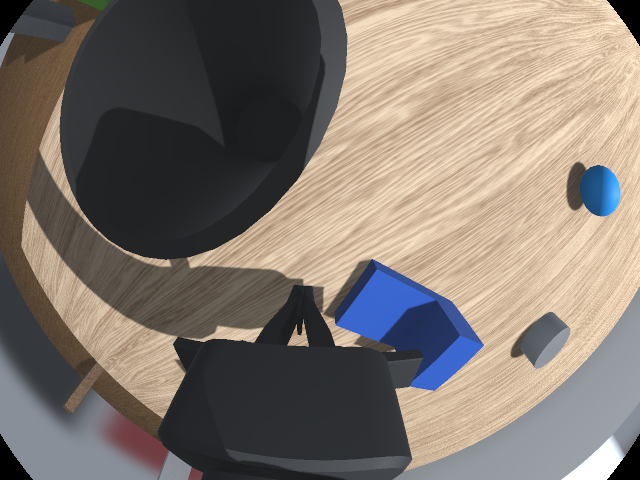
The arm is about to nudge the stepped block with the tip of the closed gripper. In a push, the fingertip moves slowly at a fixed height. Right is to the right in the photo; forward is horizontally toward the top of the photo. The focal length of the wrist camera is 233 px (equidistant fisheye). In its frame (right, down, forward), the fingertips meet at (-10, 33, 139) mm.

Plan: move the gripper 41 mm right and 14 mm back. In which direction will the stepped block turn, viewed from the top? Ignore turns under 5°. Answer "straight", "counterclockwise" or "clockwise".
straight
